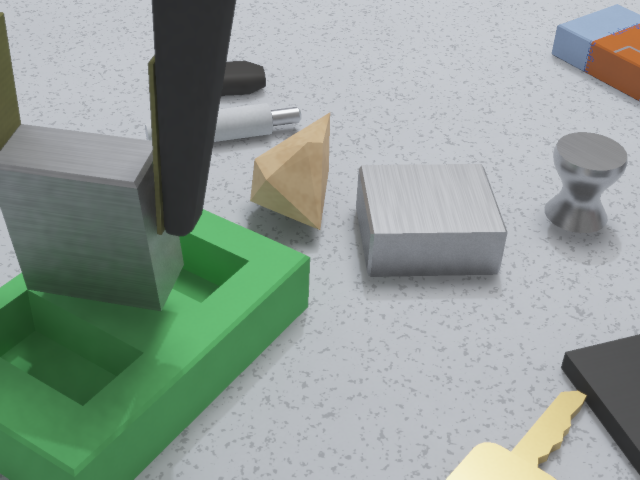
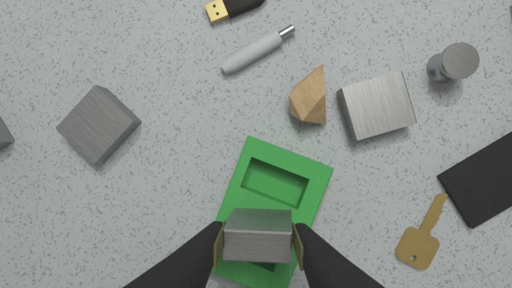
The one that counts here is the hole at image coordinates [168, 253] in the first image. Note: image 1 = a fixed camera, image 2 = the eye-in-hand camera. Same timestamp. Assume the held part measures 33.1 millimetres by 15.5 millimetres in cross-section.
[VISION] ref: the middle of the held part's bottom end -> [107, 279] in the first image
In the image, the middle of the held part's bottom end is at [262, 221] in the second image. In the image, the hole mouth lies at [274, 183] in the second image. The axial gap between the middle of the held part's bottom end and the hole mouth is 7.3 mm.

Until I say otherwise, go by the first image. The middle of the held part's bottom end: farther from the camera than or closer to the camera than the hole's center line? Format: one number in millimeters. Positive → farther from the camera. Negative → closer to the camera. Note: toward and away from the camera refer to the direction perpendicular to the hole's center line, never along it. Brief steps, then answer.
Leading end at [107, 279], hole at [168, 253]
Gap along the axis ≈ 7.3 mm
Pushed straight in, it lands at [110, 302]
Its miss has a component of 42.8 px closer to the camera
Scale that way ≈ 2.61 px/mm
Offset = 42.8 / 2.61 = 16.4 mm
Final answer: -16.4

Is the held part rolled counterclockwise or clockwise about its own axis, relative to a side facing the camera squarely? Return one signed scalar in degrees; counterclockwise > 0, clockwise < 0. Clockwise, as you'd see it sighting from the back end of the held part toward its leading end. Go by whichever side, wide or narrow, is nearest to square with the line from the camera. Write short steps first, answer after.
Across its leading end, its midline runs from [45, 269] to [169, 289]
Square to the camera, that would run from [40, 296] to [172, 263]
So it's rolled about 32° clockwise
Final answer: -32

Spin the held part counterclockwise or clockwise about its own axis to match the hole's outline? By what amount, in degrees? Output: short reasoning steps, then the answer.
Across its leading end, its midline runs from [45, 269] to [169, 289]
Matched to the hole, that would run from [58, 255] to [158, 305]
So it's rolled about 20° counterclockwise
Final answer: clockwise, 20 deg

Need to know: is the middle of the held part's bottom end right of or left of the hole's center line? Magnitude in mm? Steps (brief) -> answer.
Leading end at [107, 279], hole at [168, 253]
Gap along the axis ≈ 7.3 mm
Pushed straight in, it lands at [110, 302]
Its miss has a component of 62.6 px left
Scale that way ≈ 4.1 px/mm
Offset = 62.6 / 4.1 = 15.3 mm
Final answer: left, 15.3 mm

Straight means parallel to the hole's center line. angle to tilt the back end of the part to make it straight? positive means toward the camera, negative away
-4°

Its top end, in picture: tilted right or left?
left
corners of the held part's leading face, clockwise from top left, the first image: [57, 250], [179, 269], [159, 310], [33, 290]
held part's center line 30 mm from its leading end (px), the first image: [82, 181]
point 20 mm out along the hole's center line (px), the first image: [163, 190]
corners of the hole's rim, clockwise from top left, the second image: [251, 156], [309, 179], [298, 209], [239, 187]
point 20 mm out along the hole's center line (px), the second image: [275, 187]
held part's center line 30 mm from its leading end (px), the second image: [258, 240]
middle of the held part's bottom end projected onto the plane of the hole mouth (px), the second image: [262, 218]

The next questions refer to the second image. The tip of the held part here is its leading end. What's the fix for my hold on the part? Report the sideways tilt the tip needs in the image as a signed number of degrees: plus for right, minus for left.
-3°

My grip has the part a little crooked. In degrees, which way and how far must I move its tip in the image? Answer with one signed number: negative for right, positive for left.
3°
